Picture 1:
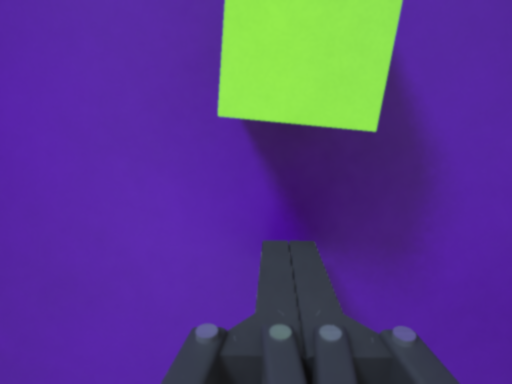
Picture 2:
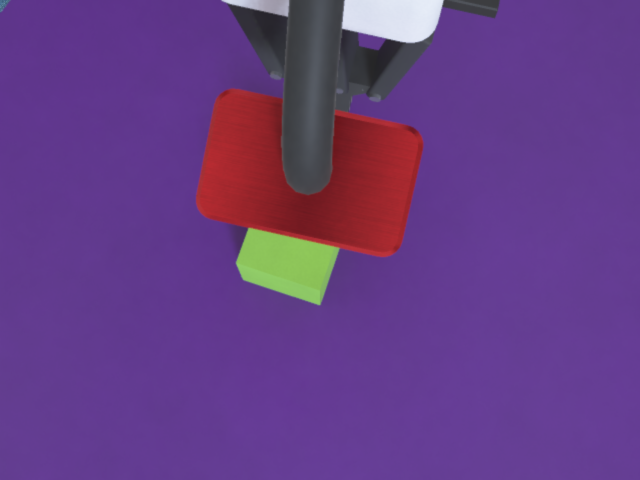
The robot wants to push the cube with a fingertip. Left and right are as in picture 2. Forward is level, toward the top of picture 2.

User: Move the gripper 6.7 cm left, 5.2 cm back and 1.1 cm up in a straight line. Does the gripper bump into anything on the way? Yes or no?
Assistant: No
